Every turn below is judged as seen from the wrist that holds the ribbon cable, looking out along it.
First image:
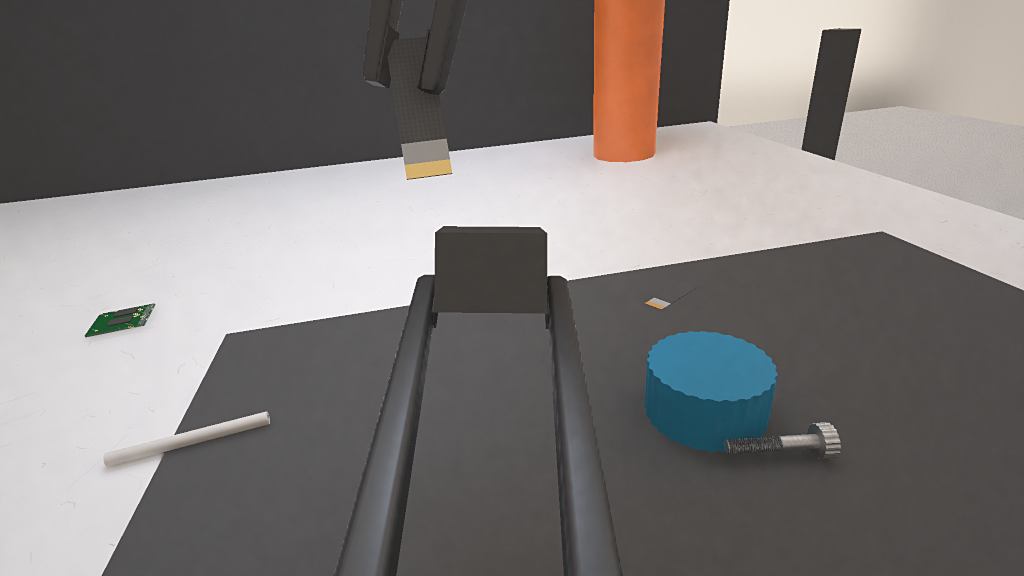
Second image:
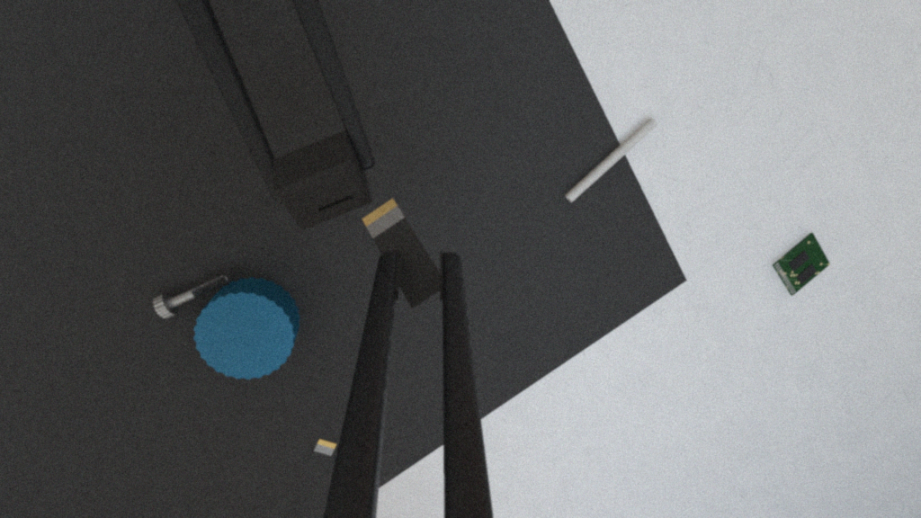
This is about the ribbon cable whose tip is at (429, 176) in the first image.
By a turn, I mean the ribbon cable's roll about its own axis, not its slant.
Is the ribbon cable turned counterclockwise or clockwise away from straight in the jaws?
counterclockwise
